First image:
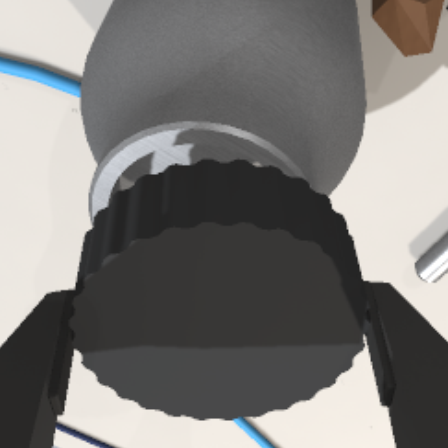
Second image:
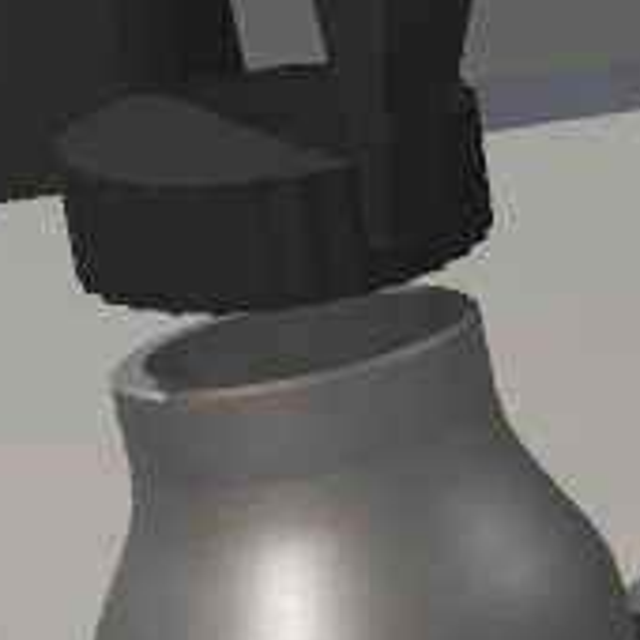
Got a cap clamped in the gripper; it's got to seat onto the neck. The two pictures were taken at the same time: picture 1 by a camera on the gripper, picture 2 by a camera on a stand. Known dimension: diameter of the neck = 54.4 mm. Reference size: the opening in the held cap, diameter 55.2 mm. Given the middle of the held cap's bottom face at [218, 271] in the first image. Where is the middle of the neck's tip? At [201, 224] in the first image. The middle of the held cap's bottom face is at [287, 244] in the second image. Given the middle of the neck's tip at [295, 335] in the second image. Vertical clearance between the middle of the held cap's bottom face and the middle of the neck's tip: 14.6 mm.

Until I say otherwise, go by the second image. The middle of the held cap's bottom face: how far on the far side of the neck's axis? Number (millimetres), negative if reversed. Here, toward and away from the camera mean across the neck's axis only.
-5.1
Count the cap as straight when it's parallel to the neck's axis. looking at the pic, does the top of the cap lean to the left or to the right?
right
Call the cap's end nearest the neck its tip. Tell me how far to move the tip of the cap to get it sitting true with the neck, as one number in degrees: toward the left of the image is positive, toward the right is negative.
-3°
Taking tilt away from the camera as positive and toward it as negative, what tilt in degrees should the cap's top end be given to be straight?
+6°
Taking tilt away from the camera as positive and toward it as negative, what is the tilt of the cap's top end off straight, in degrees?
-6°
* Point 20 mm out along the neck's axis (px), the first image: [190, 284]
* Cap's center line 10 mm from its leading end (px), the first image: [219, 304]
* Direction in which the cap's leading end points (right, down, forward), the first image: [-0.02, -0.69, 0.72]
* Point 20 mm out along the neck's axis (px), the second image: [266, 204]
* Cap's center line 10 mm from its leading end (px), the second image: [276, 178]
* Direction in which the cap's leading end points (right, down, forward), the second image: [0.06, 0.93, 0.36]
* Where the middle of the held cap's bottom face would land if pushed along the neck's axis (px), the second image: [307, 340]
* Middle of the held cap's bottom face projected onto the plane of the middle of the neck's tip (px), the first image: [224, 228]
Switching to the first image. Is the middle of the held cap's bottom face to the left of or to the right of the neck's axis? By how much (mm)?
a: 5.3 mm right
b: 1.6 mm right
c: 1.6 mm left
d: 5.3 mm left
a
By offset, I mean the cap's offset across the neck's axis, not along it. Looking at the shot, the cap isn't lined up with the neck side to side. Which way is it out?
Right
